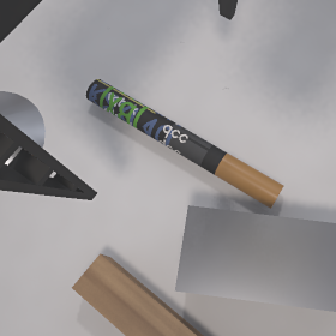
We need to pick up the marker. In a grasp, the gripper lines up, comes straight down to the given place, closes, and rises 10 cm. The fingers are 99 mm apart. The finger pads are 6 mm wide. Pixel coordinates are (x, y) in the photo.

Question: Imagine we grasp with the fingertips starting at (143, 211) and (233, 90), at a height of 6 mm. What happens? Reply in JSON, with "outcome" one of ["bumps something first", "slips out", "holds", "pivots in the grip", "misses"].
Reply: {"outcome": "holds"}
